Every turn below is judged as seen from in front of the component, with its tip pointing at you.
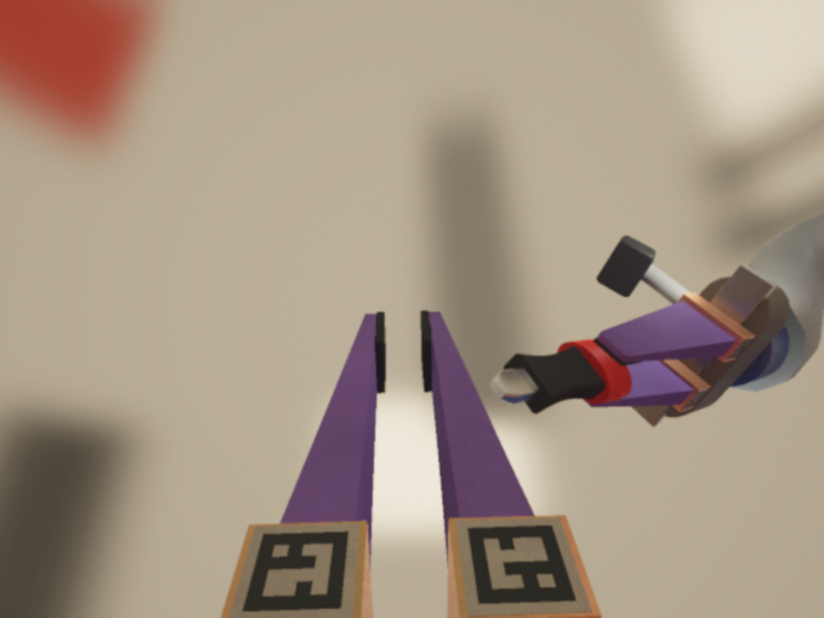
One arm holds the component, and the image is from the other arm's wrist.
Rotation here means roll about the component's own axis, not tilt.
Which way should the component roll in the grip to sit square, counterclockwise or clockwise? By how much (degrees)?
10° counterclockwise
